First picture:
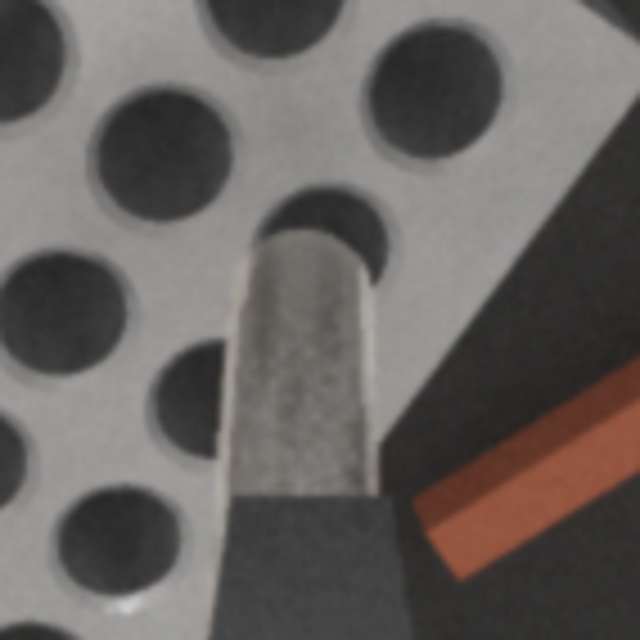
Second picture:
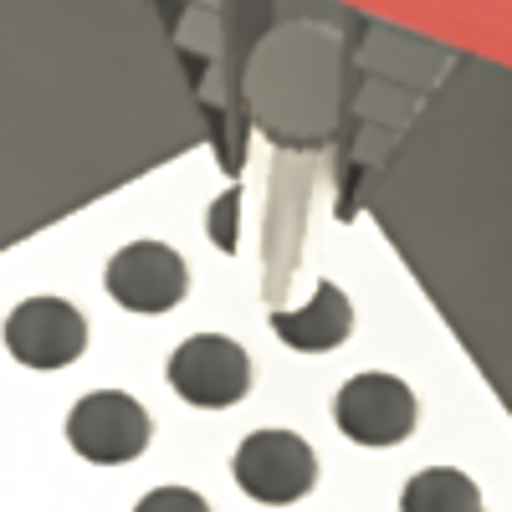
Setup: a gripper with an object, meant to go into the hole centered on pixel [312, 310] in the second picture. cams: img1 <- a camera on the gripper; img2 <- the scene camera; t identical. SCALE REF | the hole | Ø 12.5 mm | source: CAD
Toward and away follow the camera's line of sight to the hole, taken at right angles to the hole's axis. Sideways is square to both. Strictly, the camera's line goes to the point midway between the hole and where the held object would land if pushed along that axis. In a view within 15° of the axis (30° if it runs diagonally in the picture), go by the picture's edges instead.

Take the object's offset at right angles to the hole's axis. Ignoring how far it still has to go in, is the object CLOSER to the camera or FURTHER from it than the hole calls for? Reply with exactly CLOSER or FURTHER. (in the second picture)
CLOSER
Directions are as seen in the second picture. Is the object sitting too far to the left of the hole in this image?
Yes
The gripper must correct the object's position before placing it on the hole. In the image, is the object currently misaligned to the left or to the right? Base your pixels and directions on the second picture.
To the left
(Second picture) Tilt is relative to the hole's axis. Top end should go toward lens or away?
away
